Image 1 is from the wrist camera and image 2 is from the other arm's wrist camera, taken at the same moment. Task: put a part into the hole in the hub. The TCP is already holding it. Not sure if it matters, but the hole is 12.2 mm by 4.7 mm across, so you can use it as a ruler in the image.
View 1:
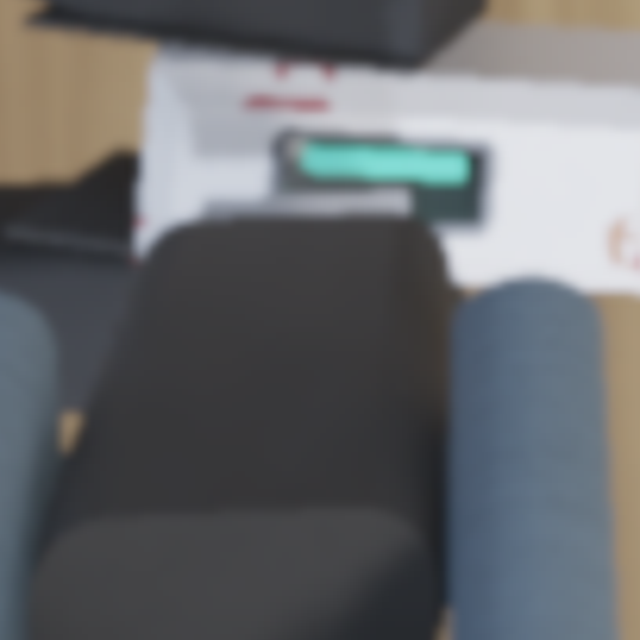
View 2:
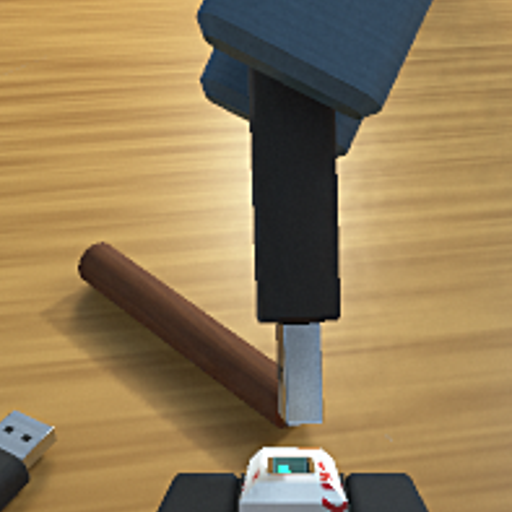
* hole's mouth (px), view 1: (382, 182)
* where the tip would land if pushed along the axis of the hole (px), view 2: (299, 470)
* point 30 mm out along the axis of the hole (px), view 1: (363, 366)
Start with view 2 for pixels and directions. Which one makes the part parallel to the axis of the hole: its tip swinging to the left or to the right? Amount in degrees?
1.8 degrees left
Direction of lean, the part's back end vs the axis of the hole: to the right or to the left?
left
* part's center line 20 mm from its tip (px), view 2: (295, 257)
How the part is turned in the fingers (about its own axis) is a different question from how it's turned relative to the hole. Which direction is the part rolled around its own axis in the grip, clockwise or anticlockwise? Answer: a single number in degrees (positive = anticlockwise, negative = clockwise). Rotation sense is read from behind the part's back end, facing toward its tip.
0.0
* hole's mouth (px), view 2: (290, 465)
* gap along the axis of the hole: 7 mm
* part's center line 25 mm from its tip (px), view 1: (280, 380)
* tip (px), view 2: (299, 418)
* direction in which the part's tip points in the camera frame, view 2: [0.03, 0.99, 0.10]
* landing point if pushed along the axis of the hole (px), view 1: (313, 197)
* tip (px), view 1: (307, 232)
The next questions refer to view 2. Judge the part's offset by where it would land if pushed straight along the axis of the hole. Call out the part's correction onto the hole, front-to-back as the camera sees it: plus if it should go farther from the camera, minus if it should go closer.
+4 mm
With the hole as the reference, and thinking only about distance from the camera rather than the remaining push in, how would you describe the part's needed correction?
Further from the camera
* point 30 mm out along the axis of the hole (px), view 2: (291, 231)
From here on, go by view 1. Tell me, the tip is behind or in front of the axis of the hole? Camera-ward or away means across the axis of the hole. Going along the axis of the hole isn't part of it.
behind
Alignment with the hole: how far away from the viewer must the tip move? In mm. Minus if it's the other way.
-1
